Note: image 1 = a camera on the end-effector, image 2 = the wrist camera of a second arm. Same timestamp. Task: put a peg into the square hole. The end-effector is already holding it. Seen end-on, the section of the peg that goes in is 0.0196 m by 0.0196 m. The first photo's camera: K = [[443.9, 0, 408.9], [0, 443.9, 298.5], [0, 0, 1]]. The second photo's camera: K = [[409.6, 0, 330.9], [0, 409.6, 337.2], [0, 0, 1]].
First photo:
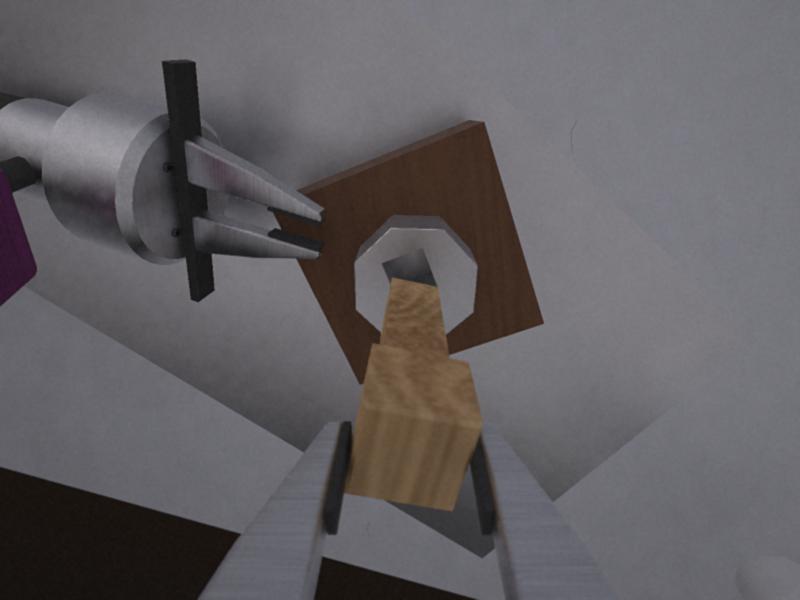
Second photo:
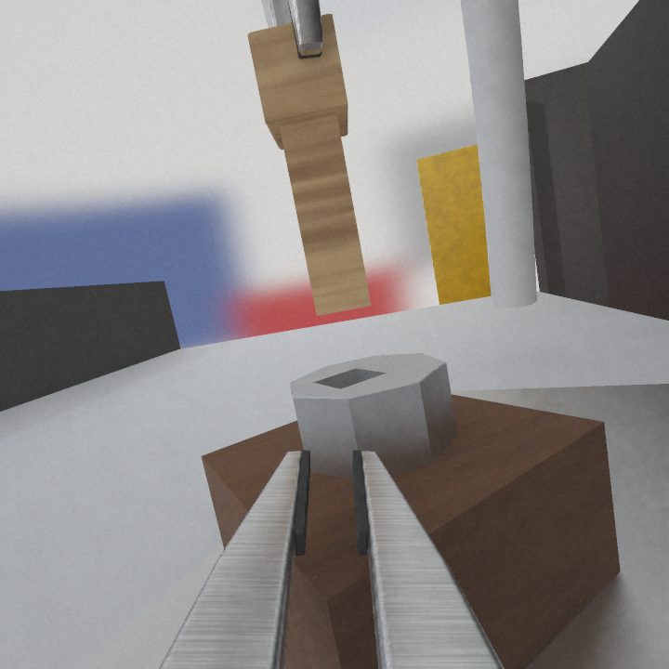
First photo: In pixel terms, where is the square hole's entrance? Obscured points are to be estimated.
(409, 275)
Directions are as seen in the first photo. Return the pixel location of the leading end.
(410, 303)
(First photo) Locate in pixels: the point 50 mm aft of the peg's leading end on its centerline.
(410, 365)
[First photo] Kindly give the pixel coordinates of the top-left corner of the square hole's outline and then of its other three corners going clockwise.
(381, 263), (422, 248), (437, 286), (397, 301)
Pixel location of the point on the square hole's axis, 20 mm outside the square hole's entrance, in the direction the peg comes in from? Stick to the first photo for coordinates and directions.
(409, 290)
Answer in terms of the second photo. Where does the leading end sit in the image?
(344, 308)
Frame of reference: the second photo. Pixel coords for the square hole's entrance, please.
(348, 377)
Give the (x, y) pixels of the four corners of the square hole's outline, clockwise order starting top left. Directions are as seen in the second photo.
(312, 382), (355, 368), (386, 372), (340, 389)
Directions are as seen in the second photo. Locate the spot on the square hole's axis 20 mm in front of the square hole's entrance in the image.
(339, 327)
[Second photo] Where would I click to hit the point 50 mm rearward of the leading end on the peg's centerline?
(318, 172)
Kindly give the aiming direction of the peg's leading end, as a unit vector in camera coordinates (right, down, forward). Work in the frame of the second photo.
[0.19, 0.97, 0.13]
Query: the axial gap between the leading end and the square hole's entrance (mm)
26 mm
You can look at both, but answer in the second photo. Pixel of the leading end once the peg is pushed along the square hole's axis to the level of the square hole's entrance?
(356, 375)
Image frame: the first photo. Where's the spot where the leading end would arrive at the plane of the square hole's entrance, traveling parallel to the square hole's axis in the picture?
(409, 281)
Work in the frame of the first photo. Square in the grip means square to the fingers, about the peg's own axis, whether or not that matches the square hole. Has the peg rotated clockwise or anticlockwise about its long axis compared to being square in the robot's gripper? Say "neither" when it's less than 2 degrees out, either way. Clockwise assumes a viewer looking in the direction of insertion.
Clockwise
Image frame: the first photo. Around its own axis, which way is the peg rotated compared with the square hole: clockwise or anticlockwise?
Clockwise
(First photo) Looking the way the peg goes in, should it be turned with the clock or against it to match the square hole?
Against it
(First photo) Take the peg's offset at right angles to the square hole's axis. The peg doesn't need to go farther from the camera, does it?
No, it doesn't.
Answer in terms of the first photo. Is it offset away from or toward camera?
Away
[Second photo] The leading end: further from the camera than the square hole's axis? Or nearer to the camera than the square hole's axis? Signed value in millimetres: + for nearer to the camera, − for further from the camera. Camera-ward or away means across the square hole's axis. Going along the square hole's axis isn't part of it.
-1
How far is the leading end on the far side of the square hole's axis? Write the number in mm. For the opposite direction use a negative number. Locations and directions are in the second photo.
1
